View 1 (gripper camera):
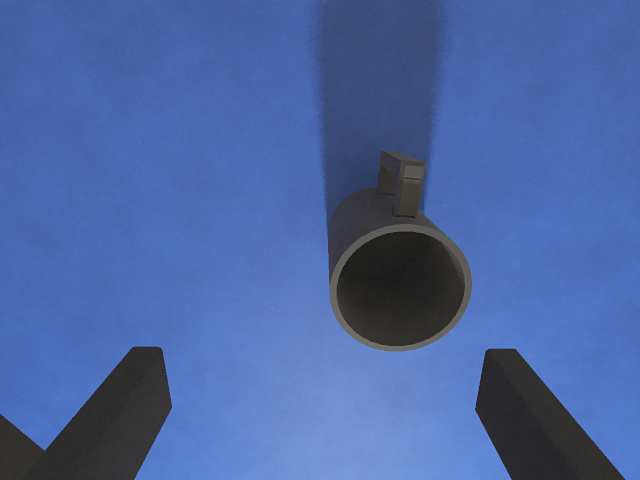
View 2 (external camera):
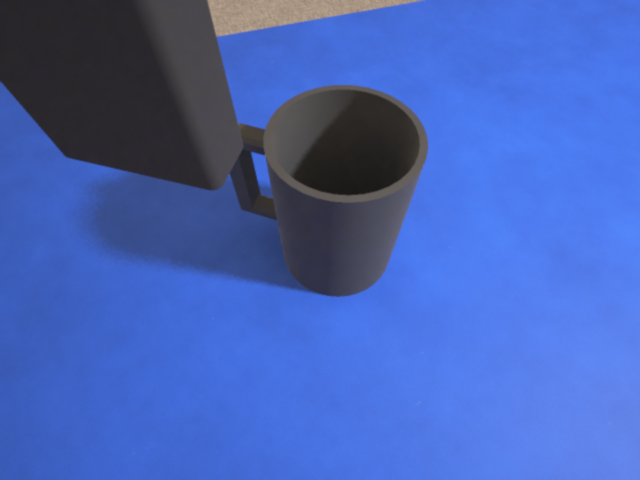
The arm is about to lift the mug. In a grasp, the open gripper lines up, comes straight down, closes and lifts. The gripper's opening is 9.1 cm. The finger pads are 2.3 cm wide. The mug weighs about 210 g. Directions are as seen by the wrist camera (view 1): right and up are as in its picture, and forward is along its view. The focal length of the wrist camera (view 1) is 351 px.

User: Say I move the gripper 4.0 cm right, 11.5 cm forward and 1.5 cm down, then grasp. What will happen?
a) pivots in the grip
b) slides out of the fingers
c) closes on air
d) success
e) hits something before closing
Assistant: b

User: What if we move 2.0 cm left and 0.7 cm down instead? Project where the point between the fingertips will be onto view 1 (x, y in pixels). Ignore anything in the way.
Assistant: [253, 403]
